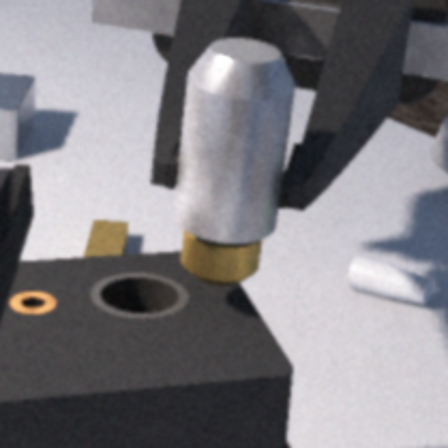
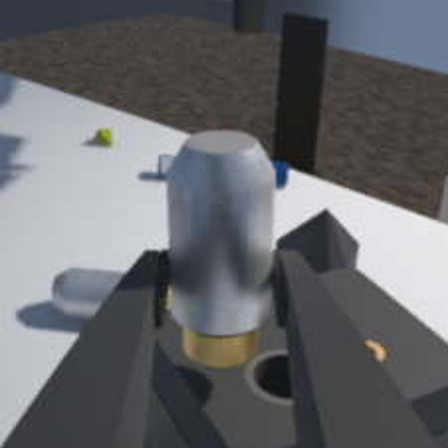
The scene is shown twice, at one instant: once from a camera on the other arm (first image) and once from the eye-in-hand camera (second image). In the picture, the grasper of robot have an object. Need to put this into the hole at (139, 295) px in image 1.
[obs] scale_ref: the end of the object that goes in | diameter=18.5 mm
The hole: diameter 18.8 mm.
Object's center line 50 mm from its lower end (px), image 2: [221, 166]
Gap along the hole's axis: 8.0 mm
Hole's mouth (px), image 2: [288, 376]
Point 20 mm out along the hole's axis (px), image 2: [297, 313]

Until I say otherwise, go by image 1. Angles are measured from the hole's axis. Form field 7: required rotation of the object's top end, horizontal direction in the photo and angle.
Left, 2.3°

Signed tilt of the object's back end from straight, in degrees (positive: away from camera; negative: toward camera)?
-2.3°

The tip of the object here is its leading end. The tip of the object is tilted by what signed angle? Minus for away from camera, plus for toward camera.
-2.3°

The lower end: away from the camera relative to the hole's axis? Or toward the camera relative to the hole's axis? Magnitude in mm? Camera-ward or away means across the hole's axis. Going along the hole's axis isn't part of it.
Toward, 1.5 mm
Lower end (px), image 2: [220, 354]
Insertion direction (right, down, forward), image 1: [-0.07, 0.95, 0.30]
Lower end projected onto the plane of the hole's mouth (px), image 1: [216, 302]
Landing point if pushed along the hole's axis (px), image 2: [219, 378]
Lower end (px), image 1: [218, 272]
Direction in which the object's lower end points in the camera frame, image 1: [-0.11, 0.93, 0.34]
